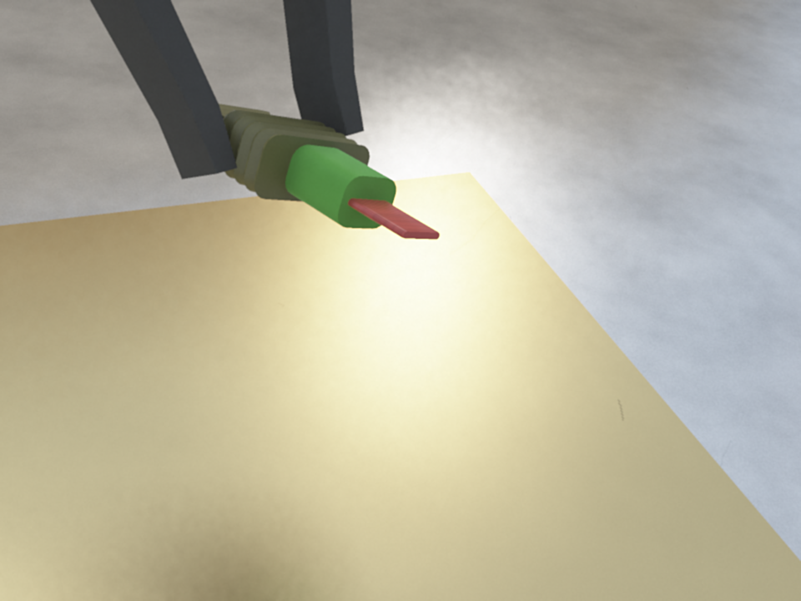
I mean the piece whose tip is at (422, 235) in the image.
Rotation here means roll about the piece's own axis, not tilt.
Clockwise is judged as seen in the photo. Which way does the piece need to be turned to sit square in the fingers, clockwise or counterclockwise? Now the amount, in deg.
20° counterclockwise
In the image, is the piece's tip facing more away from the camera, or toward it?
toward
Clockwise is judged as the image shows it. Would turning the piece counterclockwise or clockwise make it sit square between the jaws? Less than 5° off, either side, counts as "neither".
counterclockwise
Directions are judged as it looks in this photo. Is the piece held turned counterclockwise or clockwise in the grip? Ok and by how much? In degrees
20° clockwise
